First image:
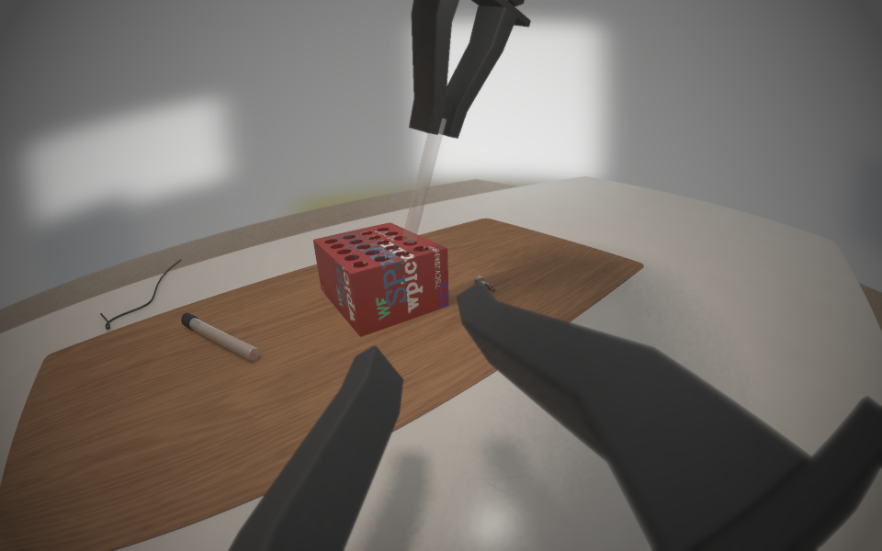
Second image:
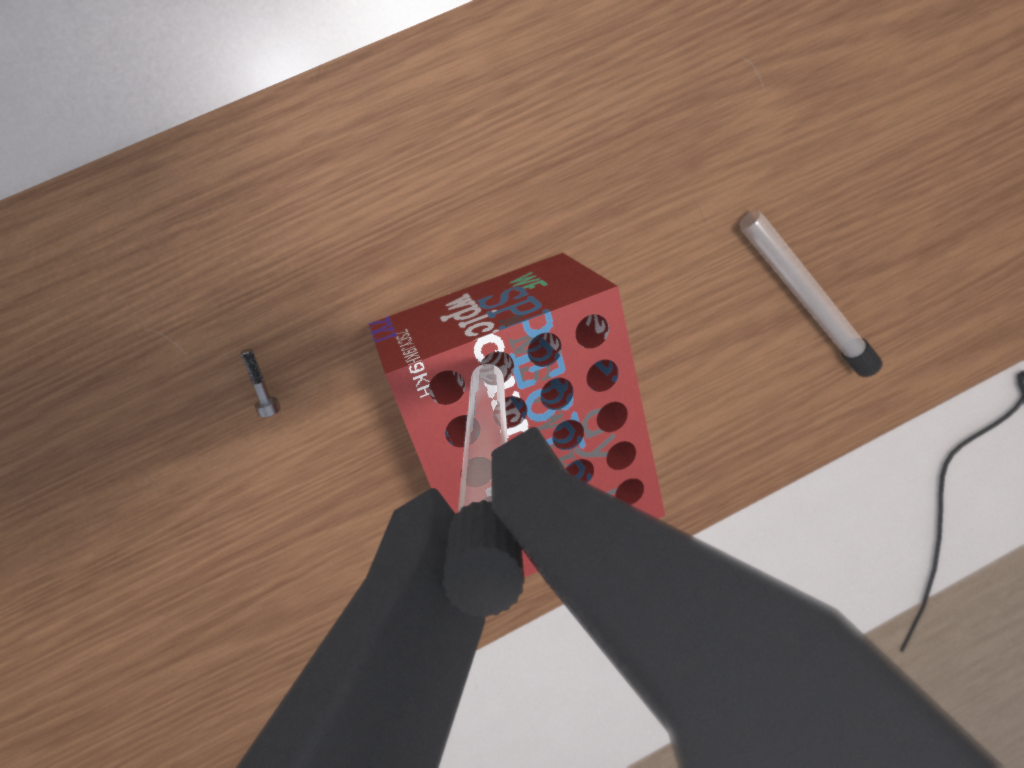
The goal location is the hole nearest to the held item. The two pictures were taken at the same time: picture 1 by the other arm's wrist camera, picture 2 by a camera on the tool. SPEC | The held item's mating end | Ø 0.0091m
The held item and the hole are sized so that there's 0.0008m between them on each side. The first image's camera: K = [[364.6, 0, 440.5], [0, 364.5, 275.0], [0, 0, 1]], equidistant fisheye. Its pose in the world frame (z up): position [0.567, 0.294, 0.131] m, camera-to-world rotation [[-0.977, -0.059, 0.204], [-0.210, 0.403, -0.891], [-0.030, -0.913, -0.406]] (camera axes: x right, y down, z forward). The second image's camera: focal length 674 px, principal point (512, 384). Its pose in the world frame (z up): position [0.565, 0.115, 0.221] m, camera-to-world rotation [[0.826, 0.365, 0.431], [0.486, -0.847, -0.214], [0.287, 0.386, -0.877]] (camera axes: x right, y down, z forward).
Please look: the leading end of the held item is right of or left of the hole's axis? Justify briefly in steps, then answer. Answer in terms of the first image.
Tip at (408, 240), hole at (401, 253)
Gap along the axis ≈ 8.8 mm
Pushed straight in, it lands at (409, 253)
Its miss has a component of 7.6 px right
Scale that way ≈ 1.47 px/mm
Offset = 7.6 / 1.47 = 5.2 mm
So: right
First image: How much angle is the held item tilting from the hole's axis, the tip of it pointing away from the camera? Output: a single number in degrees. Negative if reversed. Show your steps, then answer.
If it were straight, the held item would be seen about 72° from end-on
It's seen about 69° from end-on
Its tail end leans 72 - 69 = 3° towards the camera, so its tip points away from the camera
So: 3
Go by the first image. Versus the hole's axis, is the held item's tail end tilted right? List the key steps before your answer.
Tip at (408, 240)
50 mm back along its center line: (426, 168)
If it were straight, that would be at (404, 166)
The difference has a component of 21.7 px right
At about 1.59 px/mm, that's 21.7 / 1.59 = 13.6 mm
Its tail end leans asin(13.6 / 50) = 16° that way, so its tip points left
So: yes
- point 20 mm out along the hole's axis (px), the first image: (399, 225)
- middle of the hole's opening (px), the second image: (496, 368)
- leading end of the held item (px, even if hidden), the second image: (487, 378)
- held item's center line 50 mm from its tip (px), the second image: (486, 449)
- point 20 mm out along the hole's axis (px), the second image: (516, 396)
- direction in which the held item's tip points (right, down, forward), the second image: [-0.03, -0.30, 0.95]
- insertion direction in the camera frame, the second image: [-0.29, -0.39, 0.88]
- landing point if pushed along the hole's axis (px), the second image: (479, 367)
